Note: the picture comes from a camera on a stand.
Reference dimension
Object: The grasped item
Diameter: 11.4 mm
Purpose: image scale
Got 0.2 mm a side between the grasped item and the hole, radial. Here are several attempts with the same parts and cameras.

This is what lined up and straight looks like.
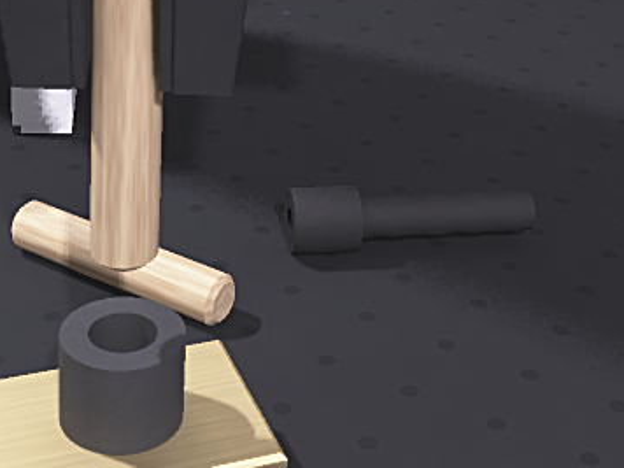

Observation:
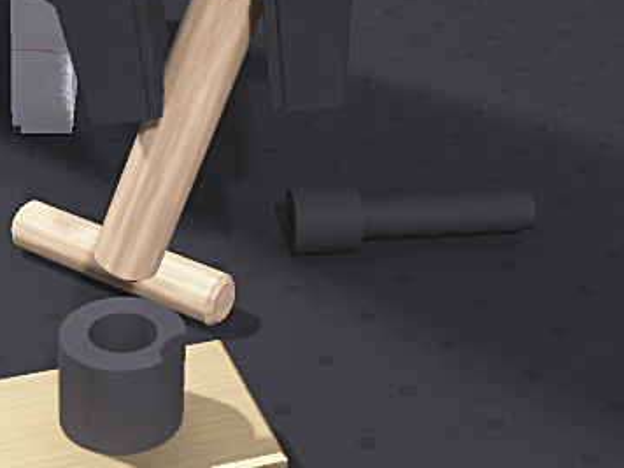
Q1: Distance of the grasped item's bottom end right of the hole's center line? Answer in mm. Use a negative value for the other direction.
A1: -0.1

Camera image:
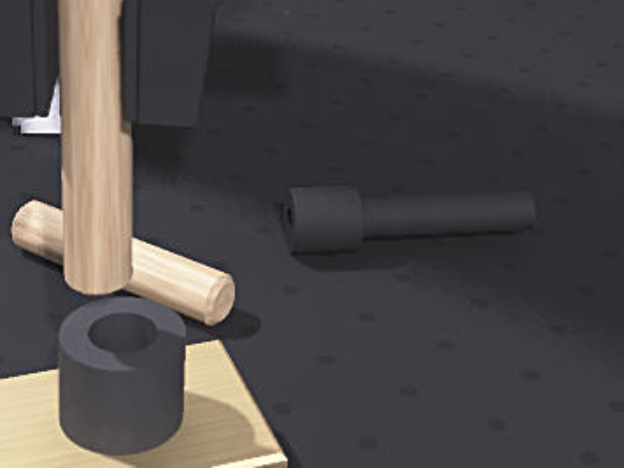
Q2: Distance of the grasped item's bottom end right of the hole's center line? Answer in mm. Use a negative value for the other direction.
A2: -4.2

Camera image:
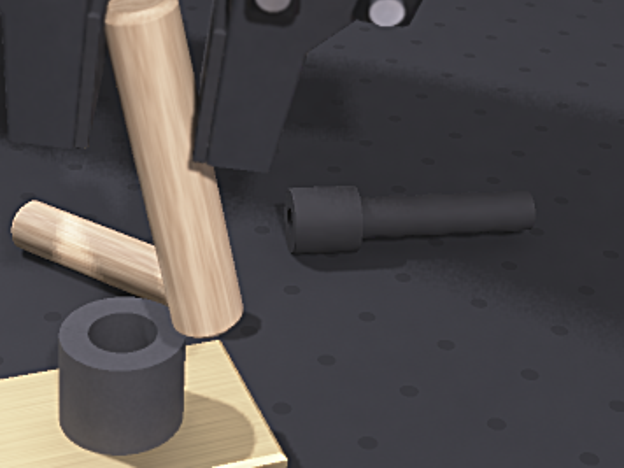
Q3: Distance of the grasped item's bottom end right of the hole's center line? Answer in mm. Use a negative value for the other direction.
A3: 14.2

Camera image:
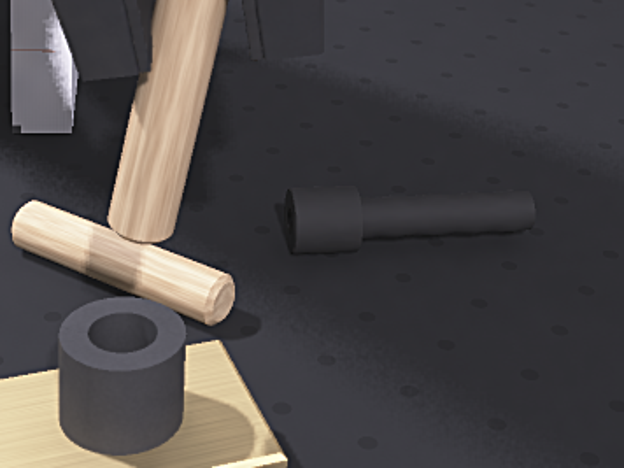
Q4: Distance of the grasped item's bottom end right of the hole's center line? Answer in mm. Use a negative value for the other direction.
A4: 2.5

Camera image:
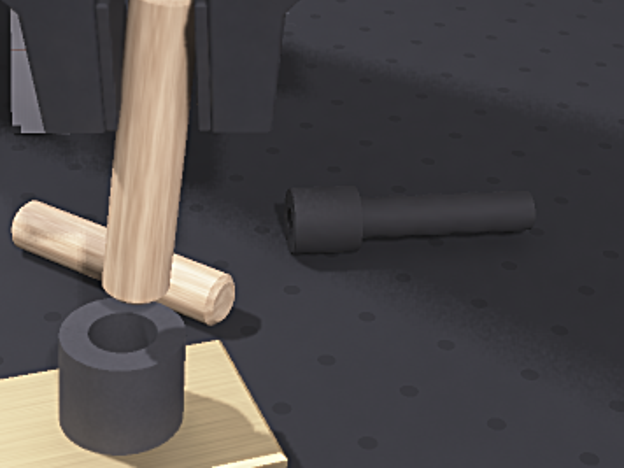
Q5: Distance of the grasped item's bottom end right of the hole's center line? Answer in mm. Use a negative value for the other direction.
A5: 1.9
